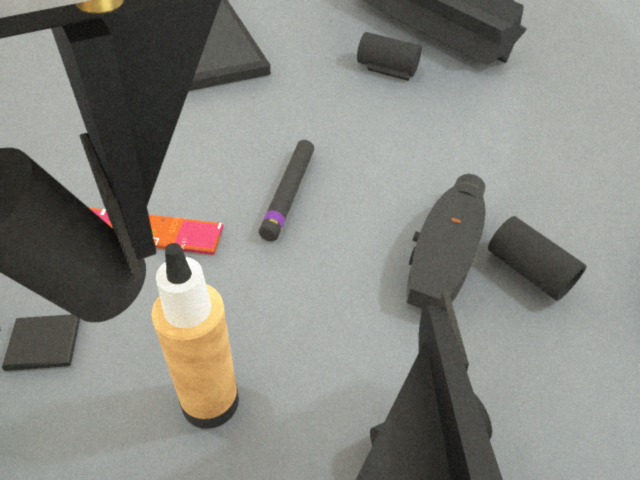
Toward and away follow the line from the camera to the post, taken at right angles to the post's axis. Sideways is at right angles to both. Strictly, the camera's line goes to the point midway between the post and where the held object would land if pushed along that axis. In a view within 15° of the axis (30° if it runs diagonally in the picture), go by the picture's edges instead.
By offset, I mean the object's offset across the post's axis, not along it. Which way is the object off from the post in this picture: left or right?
left
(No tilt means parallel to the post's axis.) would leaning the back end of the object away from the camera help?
yes
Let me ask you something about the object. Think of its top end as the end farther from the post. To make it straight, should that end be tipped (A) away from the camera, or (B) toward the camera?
A
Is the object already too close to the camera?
Yes
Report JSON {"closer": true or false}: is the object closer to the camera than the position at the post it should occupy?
{"closer": true}
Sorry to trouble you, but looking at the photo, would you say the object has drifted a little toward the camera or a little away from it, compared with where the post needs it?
toward
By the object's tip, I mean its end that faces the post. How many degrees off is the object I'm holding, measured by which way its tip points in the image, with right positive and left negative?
21°
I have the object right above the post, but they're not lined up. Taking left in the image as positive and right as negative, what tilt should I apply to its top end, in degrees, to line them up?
-21°
